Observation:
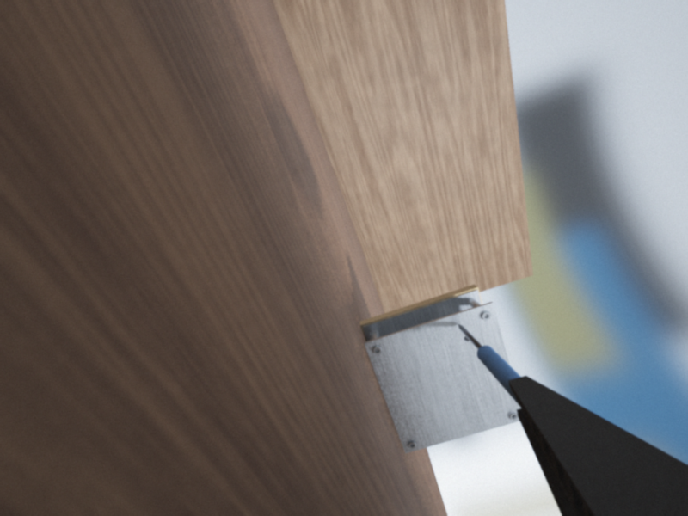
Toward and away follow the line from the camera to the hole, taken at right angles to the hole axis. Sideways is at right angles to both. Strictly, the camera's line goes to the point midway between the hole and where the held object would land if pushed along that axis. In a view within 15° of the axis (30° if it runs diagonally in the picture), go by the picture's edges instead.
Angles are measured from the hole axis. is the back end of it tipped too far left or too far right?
right
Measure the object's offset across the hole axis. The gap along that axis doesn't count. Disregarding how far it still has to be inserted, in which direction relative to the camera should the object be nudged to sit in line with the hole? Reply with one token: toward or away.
away
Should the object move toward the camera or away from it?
away
